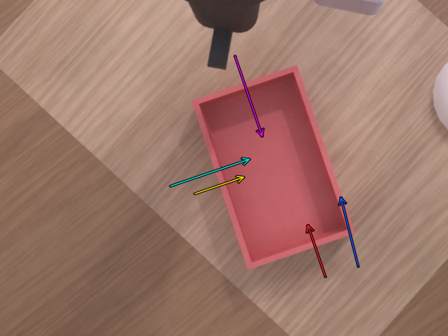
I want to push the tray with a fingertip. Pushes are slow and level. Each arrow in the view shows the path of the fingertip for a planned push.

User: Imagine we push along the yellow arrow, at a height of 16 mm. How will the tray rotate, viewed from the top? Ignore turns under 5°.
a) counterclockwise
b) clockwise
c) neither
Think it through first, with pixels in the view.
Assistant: The push goes from [194, 193] to [243, 177].
In the view, it goes mostly right.
The center of mass is at [272, 166].
The push's line passes through the center of mass.
Pushing right, through the center of mass, slides it with almost no turn.
Answer: c
